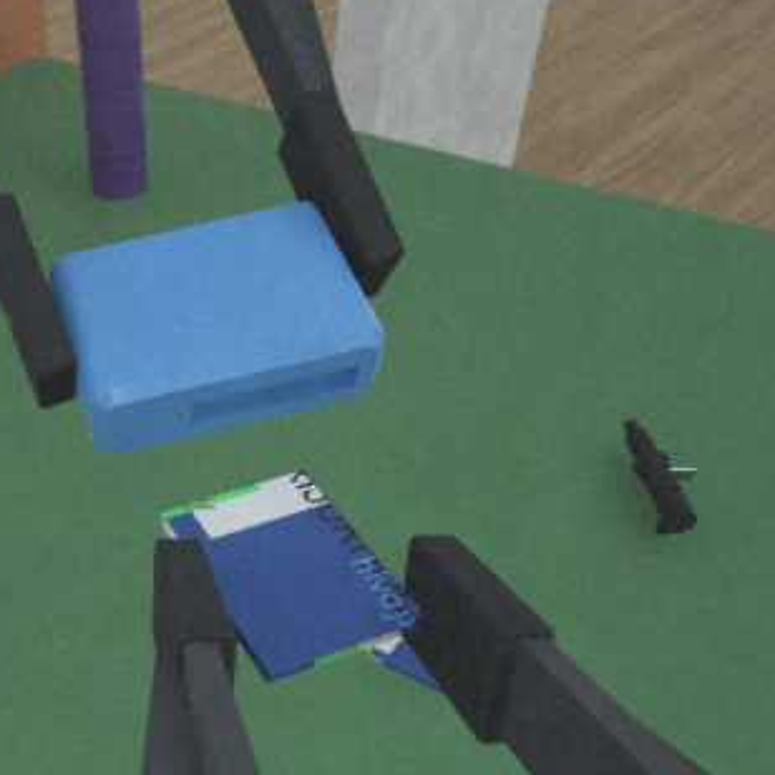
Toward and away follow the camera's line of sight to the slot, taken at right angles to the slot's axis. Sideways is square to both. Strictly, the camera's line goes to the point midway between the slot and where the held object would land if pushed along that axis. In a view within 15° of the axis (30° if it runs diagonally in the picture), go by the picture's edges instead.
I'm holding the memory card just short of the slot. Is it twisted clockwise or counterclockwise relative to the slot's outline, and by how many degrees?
Clockwise, 7 degrees.

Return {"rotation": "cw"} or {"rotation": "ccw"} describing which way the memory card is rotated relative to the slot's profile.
{"rotation": "cw"}

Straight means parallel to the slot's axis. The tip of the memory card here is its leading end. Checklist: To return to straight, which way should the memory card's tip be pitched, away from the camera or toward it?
The tip should be pitched 5° toward the camera.

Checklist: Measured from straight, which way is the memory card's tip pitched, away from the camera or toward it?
The tip is pitched 5° away from the camera.

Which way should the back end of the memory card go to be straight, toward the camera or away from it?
Away from the camera, by 5°.

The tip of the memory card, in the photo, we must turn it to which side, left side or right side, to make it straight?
right

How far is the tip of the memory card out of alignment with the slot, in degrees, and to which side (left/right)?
12 degrees, left

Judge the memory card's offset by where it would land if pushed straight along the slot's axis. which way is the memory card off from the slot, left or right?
left

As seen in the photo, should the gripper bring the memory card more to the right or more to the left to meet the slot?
It should bring it more to the right.

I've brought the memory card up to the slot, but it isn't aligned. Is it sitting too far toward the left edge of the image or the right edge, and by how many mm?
The left edge, 11.4 mm
